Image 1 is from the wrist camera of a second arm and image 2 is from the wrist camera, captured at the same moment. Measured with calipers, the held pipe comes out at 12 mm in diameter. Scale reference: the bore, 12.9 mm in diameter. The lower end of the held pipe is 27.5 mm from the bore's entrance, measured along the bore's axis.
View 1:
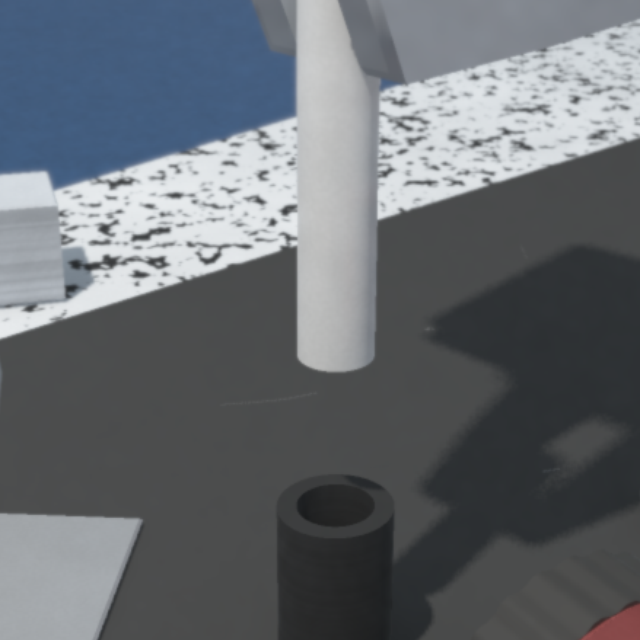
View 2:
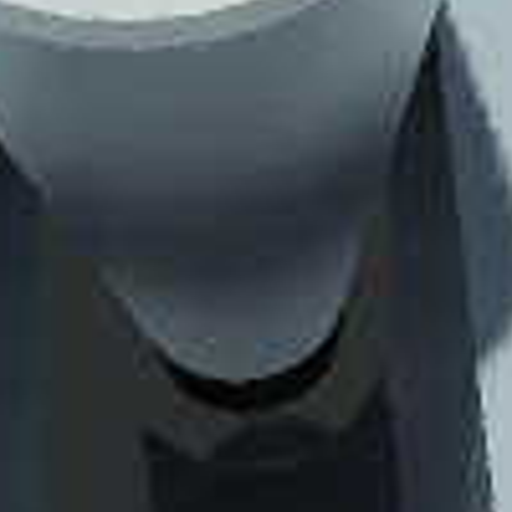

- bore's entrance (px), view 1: [335, 505]
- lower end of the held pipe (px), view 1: [336, 354]
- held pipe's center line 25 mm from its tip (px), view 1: [337, 203]
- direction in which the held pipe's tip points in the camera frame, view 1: [-0.03, 0.93, 0.38]
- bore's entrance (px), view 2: [245, 314]
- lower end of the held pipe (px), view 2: [237, 267]
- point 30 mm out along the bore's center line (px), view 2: [236, 266]
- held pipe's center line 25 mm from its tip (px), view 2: [227, 209]
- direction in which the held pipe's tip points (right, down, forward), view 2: [0.01, 0.24, 0.97]
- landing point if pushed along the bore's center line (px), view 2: [245, 311]
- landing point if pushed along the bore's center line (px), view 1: [334, 505]
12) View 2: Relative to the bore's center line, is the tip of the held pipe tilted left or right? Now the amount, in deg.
0°
